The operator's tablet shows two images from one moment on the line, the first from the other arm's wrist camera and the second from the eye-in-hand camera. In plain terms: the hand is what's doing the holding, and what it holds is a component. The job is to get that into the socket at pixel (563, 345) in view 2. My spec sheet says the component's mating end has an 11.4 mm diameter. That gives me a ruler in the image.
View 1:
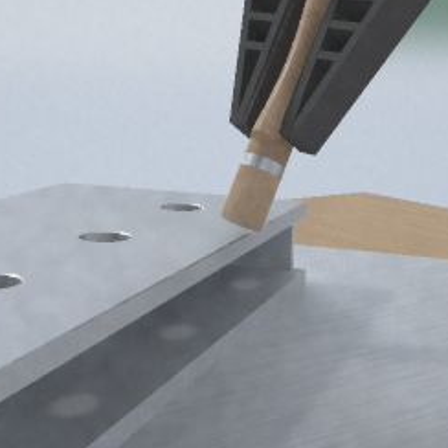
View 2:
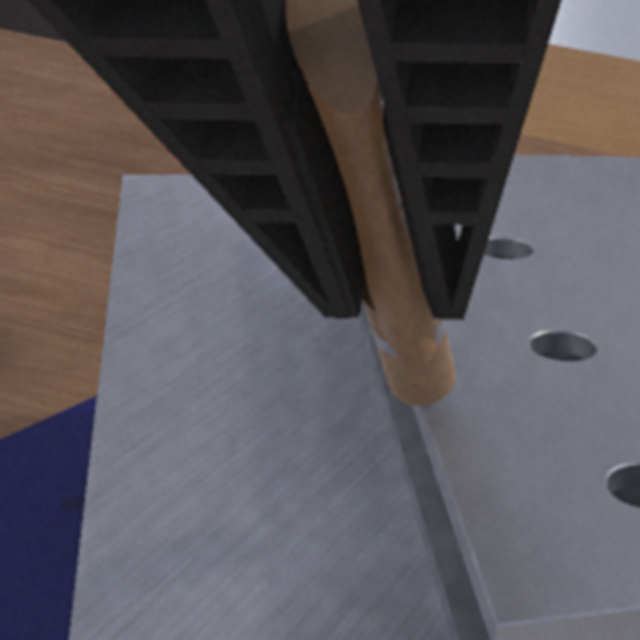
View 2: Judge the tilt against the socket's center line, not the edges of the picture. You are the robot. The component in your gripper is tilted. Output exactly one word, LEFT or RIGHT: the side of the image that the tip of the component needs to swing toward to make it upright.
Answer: LEFT
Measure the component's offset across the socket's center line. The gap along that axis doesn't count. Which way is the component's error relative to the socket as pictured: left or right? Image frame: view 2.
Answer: Left
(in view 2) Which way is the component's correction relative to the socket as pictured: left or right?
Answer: Right
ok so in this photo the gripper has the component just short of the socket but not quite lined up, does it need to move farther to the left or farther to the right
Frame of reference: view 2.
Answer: farther to the right
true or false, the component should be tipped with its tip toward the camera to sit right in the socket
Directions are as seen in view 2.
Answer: true
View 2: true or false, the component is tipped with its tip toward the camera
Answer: false
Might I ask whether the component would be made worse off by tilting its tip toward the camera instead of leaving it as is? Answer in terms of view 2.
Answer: No
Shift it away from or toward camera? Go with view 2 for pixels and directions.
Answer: Away
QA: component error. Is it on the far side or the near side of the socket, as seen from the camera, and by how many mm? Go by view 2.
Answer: Near side, 23.4 mm
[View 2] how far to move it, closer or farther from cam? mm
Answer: farther, 23.4 mm
